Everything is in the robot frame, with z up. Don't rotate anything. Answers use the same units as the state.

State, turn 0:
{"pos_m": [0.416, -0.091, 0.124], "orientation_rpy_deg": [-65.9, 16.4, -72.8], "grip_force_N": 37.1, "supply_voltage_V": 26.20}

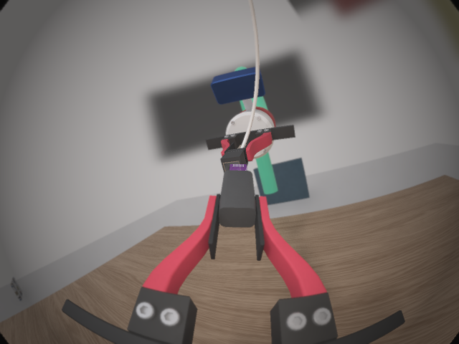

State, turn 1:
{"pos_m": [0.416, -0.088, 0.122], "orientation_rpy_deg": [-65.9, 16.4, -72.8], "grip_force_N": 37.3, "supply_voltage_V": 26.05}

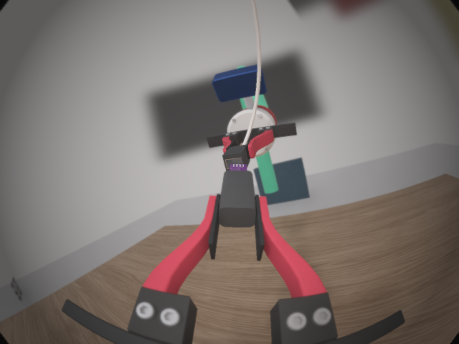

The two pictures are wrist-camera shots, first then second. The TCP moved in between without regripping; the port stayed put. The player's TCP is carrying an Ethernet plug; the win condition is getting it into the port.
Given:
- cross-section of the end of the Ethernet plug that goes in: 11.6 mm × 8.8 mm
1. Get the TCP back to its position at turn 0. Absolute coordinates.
[0.416, -0.091, 0.124]
